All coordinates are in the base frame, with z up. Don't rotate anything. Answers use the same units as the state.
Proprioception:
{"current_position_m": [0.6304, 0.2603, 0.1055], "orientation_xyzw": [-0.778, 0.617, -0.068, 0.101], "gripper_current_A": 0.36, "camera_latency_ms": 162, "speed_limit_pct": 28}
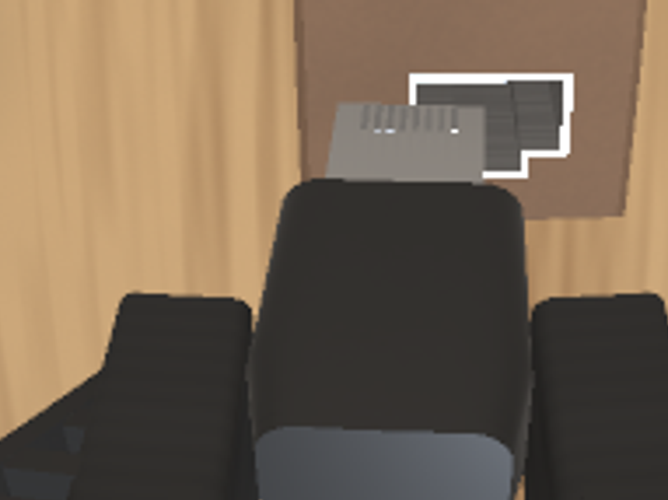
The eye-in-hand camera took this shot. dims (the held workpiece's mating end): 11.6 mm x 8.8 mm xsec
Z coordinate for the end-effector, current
0.1055 m
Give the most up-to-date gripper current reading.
0.36 A
